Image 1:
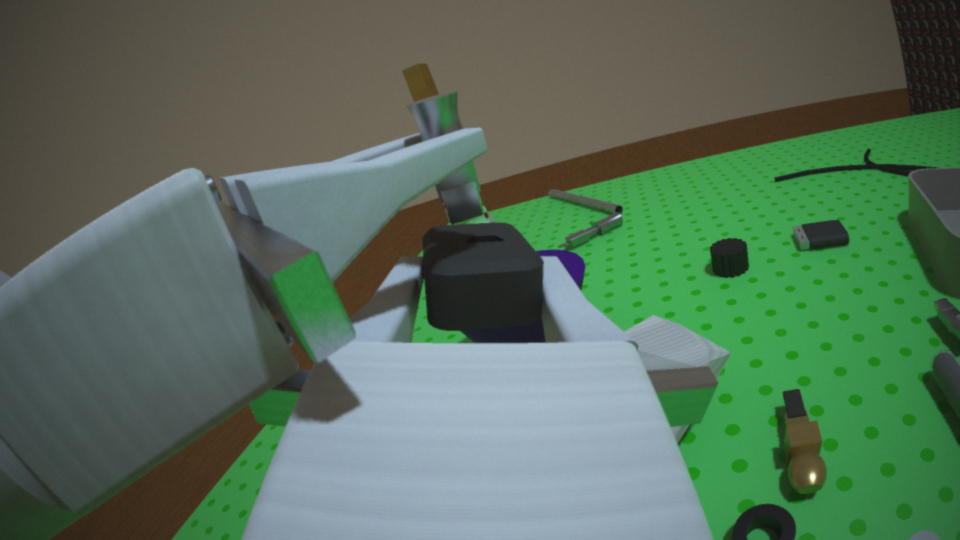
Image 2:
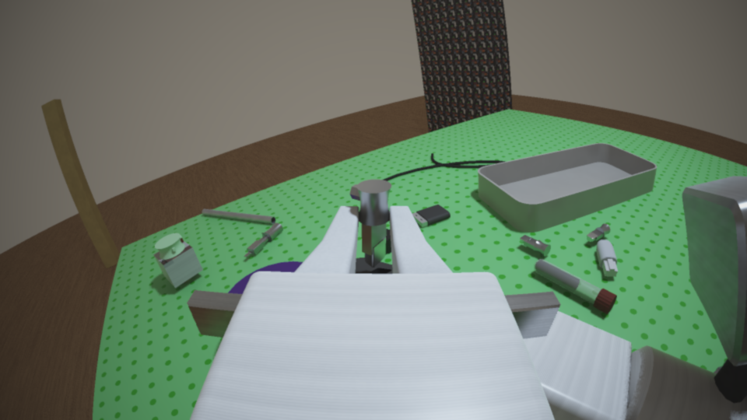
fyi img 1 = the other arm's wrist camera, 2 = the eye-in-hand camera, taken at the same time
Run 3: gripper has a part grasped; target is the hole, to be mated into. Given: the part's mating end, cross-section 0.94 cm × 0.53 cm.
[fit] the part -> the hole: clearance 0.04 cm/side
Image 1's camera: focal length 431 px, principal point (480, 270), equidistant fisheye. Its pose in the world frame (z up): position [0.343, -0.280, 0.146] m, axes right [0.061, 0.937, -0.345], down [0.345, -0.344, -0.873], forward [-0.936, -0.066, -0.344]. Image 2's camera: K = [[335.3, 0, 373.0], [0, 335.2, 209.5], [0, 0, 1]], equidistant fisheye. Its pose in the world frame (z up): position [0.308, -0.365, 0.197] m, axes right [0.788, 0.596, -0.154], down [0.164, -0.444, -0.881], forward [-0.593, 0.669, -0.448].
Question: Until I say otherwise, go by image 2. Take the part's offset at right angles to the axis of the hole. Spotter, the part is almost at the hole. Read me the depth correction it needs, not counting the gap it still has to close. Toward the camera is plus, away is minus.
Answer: -4 mm
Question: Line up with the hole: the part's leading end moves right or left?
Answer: right
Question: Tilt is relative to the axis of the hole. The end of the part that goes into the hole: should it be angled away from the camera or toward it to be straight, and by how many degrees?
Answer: Toward the camera, 15°
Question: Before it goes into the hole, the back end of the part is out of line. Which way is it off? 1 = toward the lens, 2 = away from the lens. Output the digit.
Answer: 1
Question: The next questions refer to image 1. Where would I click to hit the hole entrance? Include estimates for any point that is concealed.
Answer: (484, 238)
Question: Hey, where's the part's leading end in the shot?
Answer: (466, 216)
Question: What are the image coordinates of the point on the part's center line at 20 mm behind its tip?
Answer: (445, 143)
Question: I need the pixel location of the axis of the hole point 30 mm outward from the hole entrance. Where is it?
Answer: (482, 124)
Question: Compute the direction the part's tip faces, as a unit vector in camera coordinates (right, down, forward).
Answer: [0.25, 0.85, 0.46]
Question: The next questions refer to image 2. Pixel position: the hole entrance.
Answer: (380, 271)
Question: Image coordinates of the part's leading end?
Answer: (374, 260)
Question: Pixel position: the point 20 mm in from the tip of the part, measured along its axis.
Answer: (374, 215)
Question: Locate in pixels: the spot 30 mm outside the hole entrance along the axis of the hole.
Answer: (384, 199)
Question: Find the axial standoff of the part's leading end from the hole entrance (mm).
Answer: 6
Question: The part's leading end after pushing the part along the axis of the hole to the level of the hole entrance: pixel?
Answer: (373, 275)
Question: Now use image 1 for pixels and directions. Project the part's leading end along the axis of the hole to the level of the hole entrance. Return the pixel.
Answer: (466, 239)
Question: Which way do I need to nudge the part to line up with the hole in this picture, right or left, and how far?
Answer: Right, 5 mm
